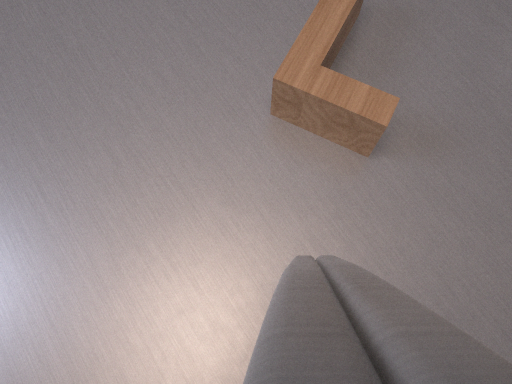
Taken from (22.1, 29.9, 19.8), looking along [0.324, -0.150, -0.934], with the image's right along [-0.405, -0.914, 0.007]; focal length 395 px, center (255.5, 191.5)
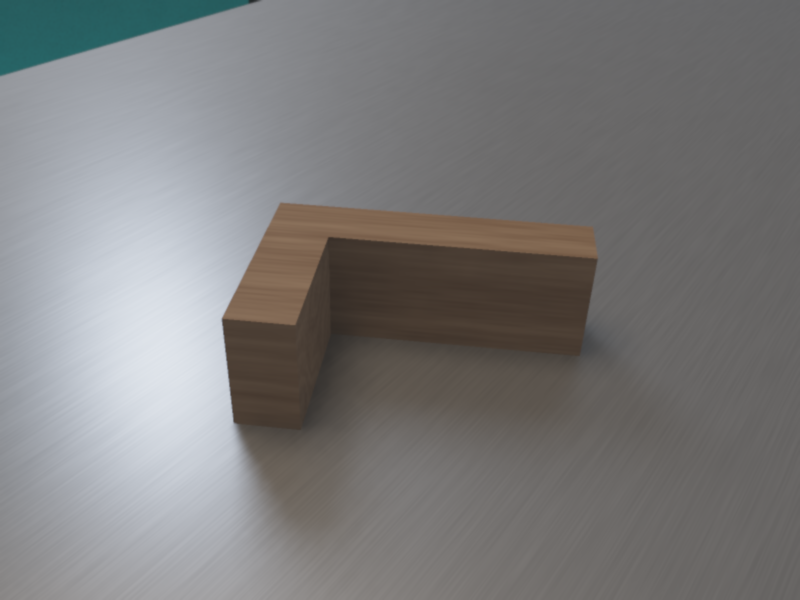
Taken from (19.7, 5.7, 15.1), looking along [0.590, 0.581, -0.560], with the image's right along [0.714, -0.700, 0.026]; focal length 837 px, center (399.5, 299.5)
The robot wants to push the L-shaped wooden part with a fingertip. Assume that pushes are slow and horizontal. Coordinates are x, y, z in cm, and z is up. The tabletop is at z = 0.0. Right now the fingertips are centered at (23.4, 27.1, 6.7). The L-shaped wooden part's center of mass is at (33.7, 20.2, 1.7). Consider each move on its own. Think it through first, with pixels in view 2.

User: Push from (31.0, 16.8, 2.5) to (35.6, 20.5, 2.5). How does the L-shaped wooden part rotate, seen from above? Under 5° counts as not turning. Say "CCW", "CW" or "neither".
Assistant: Center of mass: (385, 293)
Path: (402, 365) to (424, 240)
Looking along the push, its line passes 0.9 cm right of the center of mass.
Pushing on the right turns it counterclockwise.
Answer: CCW

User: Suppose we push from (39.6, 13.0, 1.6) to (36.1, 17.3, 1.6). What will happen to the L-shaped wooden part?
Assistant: Center of mass: (385, 293)
Path: (714, 321) to (515, 304)
Looking along the push, its line passes 0.1 cm right of the center of mass.
That leaves almost no lever to turn it.
Answer: It slides along with almost no turn.

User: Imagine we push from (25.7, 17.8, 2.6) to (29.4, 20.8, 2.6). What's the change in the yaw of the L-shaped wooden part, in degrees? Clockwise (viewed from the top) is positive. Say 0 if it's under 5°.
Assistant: Center of mass: (385, 293)
Path: (187, 443) to (247, 314)
Looking along the push, its line passes 3.2 cm left of the center of mass.
Pushing on the left turns it clockwise.
Answer: 11
